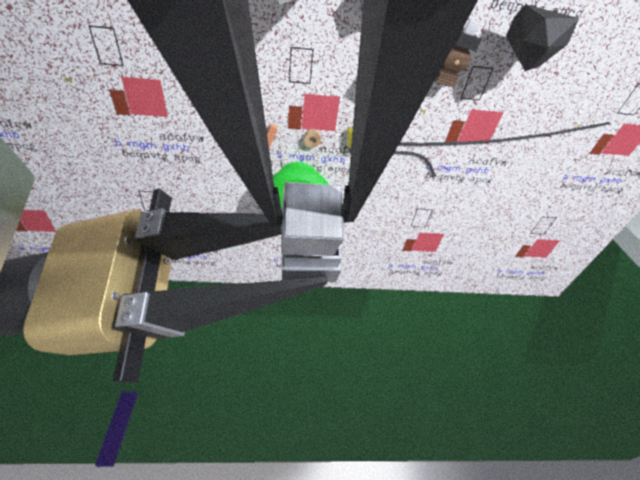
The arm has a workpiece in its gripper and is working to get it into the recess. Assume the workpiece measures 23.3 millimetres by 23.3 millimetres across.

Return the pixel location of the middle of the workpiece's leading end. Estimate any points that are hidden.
[307, 231]
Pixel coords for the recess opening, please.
[313, 232]
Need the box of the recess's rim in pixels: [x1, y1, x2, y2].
[287, 210, 339, 256]
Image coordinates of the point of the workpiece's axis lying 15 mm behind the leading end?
[311, 218]
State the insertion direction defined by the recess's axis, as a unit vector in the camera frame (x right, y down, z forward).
[-0.09, 0.43, 0.90]
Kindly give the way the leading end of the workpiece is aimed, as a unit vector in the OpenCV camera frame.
[-0.14, 0.31, 0.94]
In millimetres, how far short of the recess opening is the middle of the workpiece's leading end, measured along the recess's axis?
7 mm
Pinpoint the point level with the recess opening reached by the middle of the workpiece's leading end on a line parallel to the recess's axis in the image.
[306, 237]
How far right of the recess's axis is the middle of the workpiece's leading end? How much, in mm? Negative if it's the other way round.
-3
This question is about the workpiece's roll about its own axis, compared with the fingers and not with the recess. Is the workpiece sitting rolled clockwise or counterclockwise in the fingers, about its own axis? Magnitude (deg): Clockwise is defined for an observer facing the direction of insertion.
1.5° clockwise
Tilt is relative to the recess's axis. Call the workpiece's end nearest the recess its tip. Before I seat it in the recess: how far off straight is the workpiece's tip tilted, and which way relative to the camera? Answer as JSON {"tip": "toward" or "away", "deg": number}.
{"tip": "away", "deg": 7.0}
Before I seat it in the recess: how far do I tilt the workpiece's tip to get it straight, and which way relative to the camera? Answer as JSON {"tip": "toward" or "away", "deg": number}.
{"tip": "toward", "deg": 7.0}
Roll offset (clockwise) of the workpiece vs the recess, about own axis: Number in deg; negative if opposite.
+0.2
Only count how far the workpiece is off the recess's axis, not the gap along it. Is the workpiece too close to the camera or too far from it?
Too close
